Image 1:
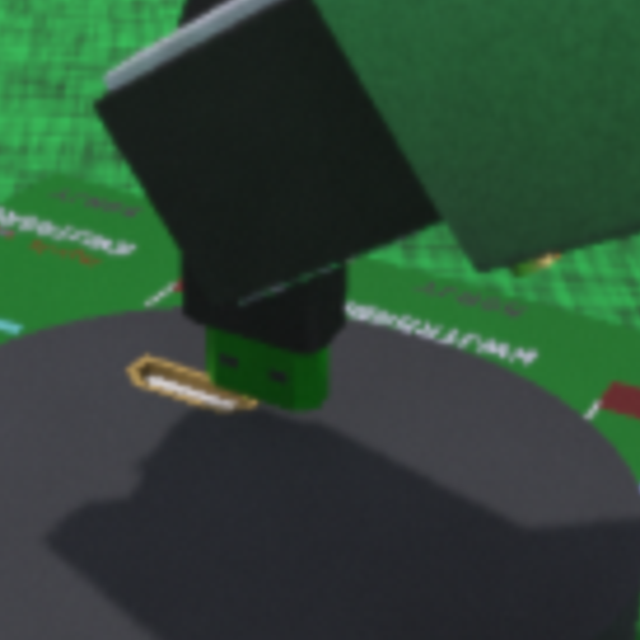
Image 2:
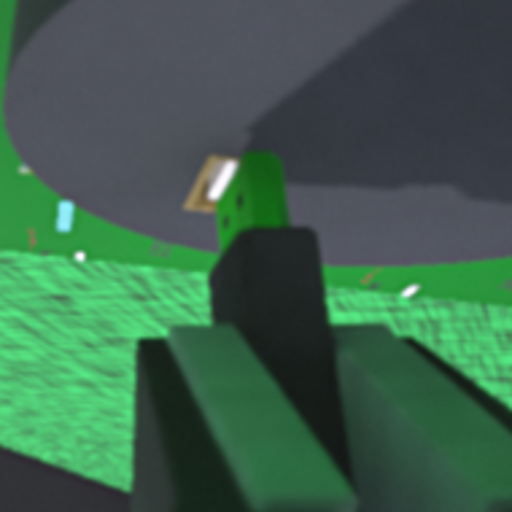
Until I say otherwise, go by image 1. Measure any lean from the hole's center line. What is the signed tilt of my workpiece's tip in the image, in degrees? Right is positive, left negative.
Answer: 3°
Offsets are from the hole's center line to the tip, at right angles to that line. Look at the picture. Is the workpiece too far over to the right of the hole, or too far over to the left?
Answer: right
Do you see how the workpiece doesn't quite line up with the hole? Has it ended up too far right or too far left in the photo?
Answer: It's ended up too far right.
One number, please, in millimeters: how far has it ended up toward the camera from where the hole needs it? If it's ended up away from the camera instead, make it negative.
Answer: +5.1 mm
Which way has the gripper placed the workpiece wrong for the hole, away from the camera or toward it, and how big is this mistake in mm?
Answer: Toward the camera, 5.1 mm.
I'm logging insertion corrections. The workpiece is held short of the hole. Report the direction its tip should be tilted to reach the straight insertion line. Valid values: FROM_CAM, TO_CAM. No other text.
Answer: TO_CAM
